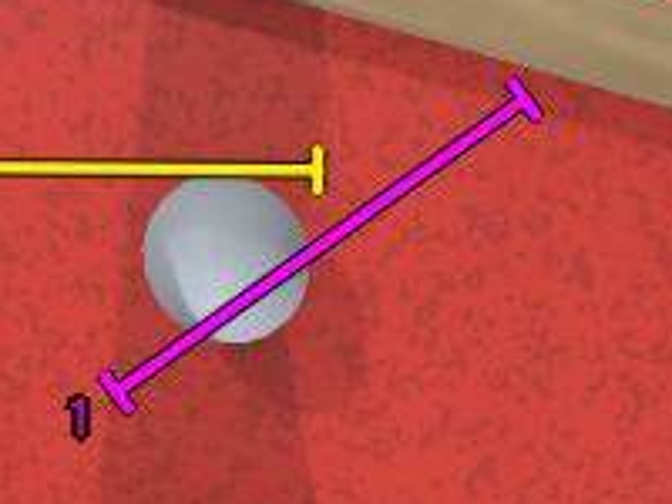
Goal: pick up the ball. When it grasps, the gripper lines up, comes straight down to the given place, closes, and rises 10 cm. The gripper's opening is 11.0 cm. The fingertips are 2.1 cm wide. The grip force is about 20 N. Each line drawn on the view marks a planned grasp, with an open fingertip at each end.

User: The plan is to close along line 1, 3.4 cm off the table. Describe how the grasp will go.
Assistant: It slips out as the fingers close.
